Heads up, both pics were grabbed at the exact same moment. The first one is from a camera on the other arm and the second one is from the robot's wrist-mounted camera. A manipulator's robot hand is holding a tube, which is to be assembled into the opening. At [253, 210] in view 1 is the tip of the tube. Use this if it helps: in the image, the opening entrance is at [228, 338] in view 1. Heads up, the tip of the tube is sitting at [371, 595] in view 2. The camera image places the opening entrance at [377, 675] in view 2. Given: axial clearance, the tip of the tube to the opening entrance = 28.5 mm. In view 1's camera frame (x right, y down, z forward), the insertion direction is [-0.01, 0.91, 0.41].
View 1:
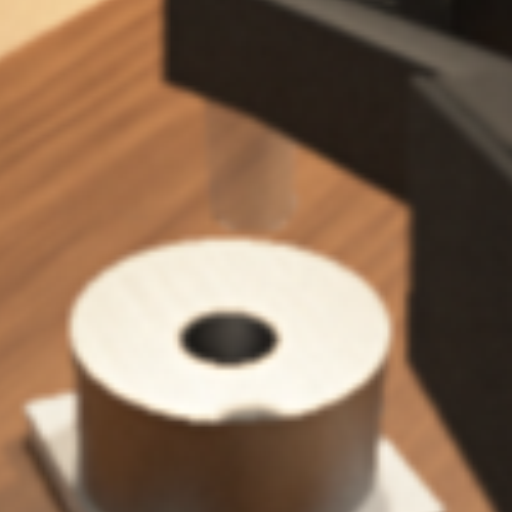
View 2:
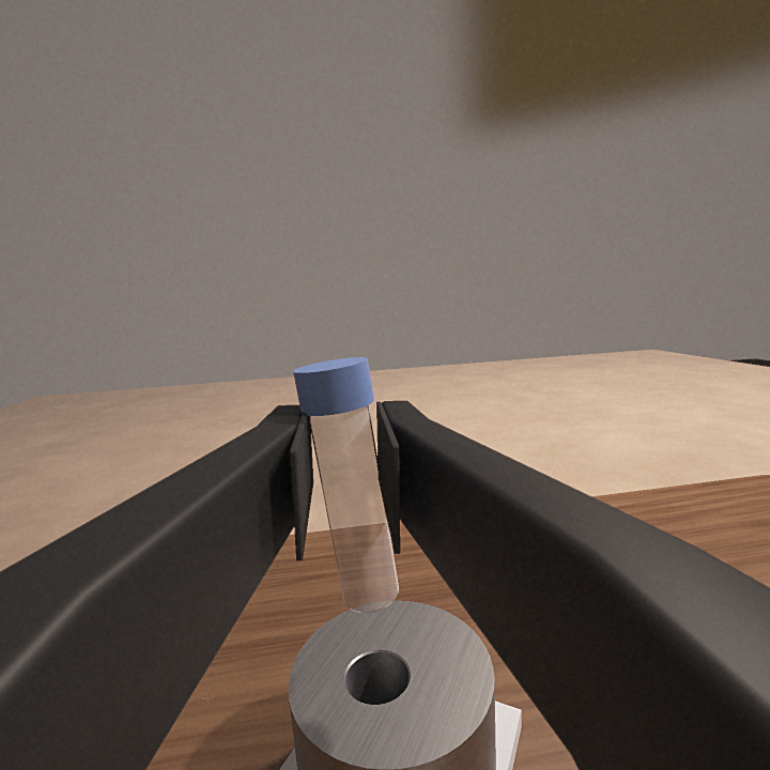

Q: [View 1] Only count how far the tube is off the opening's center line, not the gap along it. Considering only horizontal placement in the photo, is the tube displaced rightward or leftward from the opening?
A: It's displaced rightward.
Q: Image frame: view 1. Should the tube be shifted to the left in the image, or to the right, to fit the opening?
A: It should be shifted to the left.
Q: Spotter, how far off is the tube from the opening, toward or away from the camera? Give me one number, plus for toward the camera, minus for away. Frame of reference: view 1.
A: +2 mm
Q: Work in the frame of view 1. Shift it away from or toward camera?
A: Away
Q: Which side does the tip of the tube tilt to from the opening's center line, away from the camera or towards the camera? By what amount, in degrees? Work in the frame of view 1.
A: away, 4.0°
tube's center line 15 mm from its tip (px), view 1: [249, 136]
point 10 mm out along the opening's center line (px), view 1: [229, 292]
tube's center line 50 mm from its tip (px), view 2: [338, 411]
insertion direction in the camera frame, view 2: [0.06, 0.98, 0.19]
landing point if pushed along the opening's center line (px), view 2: [378, 688]
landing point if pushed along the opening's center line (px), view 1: [249, 346]
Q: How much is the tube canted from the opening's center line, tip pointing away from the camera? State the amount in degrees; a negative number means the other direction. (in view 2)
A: -0.4
